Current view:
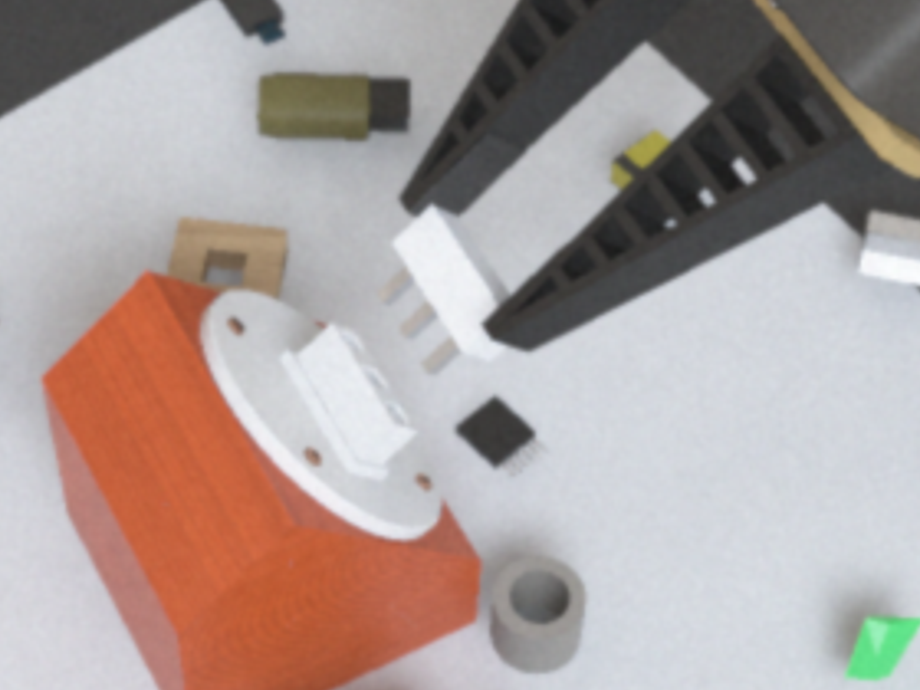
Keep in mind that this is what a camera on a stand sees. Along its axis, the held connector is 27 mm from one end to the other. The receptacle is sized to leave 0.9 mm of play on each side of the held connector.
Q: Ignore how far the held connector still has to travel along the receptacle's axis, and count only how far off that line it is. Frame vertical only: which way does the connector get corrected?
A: Toward the bottom
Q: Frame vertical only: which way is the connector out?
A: Toward the top
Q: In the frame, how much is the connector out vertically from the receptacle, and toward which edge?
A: 2.5 mm, toward the top edge
